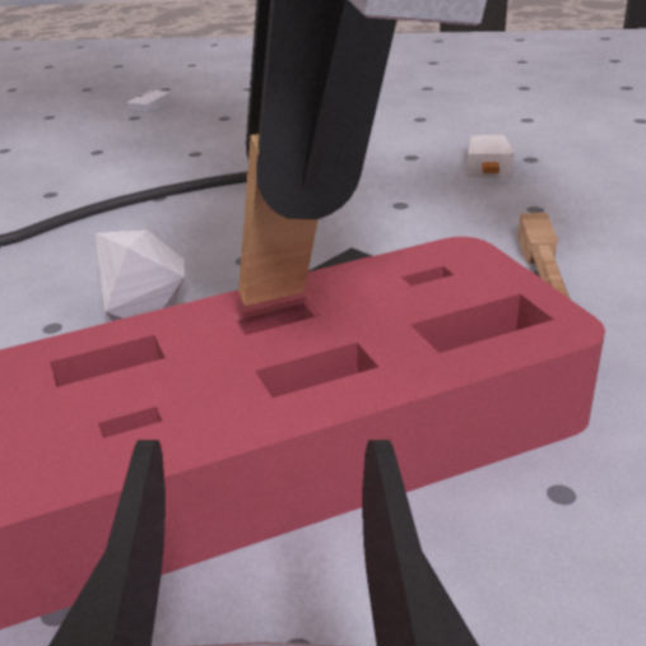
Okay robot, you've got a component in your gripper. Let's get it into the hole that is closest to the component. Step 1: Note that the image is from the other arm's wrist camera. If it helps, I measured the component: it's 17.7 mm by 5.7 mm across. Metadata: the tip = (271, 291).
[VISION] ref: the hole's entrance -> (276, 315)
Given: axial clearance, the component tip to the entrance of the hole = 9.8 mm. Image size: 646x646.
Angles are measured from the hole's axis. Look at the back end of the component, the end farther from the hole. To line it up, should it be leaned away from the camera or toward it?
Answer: Away
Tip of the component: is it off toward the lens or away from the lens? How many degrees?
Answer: Away from the lens, 23°
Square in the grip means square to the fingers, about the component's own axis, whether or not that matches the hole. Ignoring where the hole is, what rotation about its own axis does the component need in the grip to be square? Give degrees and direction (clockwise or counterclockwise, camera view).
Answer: 9° clockwise
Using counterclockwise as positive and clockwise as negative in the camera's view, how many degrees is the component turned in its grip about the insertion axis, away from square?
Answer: +9°
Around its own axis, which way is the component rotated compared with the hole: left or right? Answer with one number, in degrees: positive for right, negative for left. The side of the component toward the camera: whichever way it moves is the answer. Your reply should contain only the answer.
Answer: -2
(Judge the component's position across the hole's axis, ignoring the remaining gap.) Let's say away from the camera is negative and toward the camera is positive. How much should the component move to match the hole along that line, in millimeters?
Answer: -3 mm
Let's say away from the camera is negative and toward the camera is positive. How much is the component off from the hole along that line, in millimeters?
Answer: +3 mm
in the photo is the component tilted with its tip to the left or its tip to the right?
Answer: left
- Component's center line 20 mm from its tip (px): (277, 245)
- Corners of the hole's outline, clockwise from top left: (236, 317), (303, 299), (316, 314), (246, 332)
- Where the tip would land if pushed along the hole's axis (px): (273, 320)
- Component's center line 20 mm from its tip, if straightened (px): (266, 227)
